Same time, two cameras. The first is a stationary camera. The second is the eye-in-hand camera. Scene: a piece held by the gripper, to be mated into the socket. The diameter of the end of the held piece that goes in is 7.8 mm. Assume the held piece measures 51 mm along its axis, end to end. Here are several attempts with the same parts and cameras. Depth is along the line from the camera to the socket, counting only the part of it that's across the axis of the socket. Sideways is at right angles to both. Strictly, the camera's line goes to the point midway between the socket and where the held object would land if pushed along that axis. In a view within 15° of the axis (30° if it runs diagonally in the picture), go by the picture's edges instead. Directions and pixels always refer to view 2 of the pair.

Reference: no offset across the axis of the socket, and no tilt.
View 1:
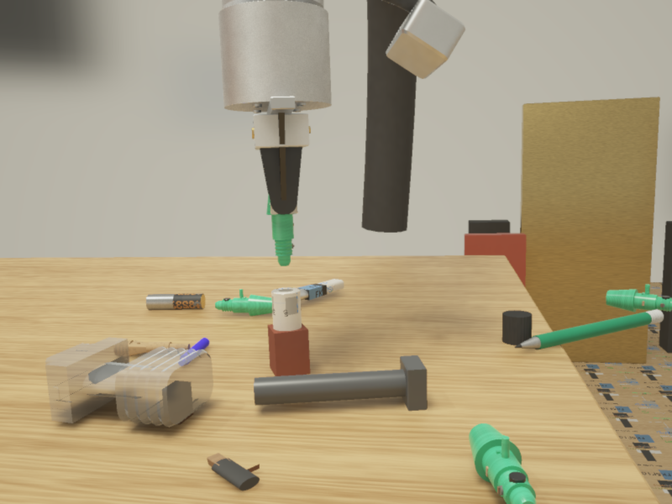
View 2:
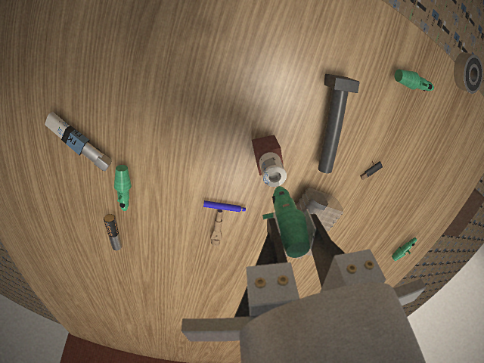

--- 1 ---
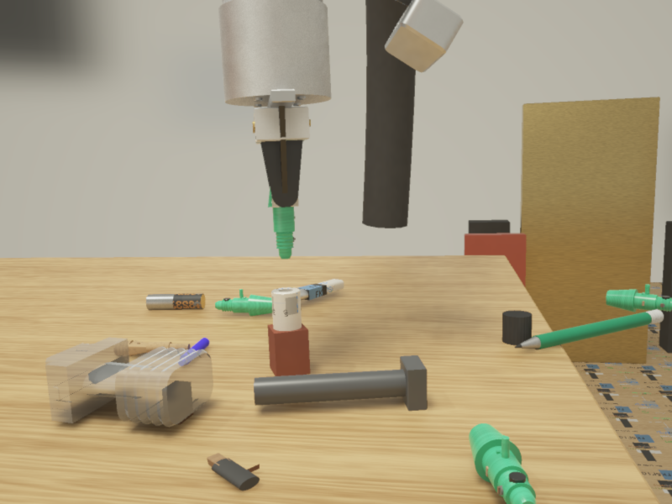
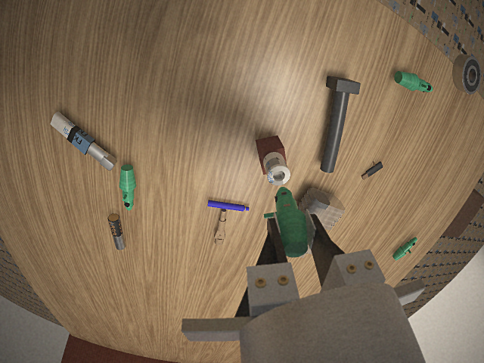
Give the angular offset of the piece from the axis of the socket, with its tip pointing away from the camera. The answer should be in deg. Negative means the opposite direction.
2
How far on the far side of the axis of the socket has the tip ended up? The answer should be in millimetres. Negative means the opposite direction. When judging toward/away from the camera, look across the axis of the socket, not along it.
-1.3
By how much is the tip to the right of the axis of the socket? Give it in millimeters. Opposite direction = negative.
-1.1
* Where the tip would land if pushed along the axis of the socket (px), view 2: (277, 175)
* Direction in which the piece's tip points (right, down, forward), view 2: [0.01, -0.54, 0.84]

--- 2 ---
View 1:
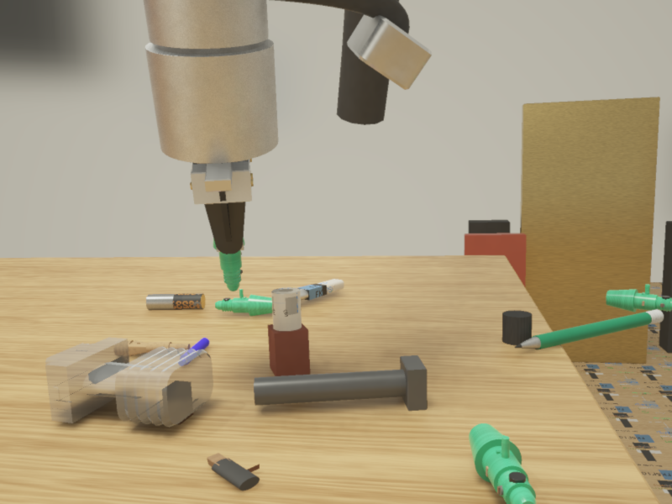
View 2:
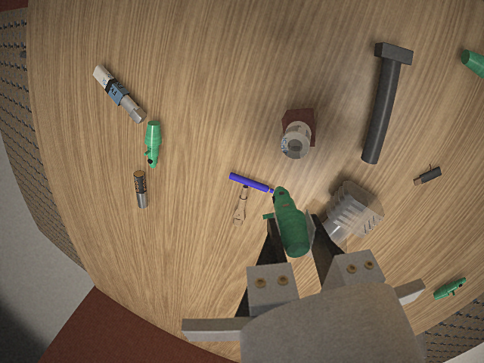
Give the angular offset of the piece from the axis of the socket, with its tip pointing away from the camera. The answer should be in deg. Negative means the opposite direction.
3
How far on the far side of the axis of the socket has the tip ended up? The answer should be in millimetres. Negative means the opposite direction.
32.0
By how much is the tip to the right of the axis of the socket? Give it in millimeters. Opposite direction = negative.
-1.9
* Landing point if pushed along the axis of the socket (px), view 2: (279, 188)
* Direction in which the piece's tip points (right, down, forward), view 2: [-0.06, -0.55, 0.84]

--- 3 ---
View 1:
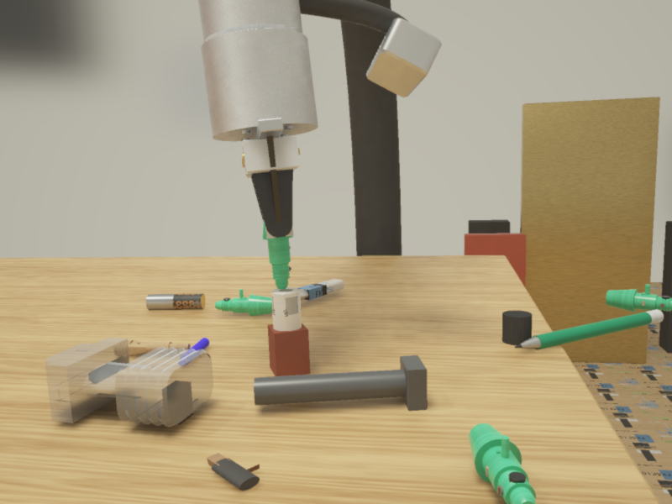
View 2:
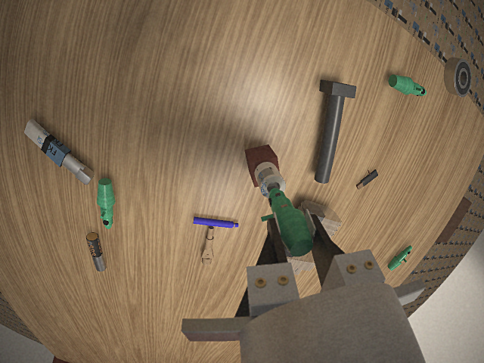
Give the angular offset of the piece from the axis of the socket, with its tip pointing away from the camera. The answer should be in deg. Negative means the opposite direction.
-2
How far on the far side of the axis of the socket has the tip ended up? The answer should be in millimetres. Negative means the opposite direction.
1.8
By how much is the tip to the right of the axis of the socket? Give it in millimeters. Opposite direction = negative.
-0.8
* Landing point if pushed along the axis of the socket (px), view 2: (273, 190)
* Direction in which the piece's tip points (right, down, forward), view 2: [-0.15, -0.51, 0.85]
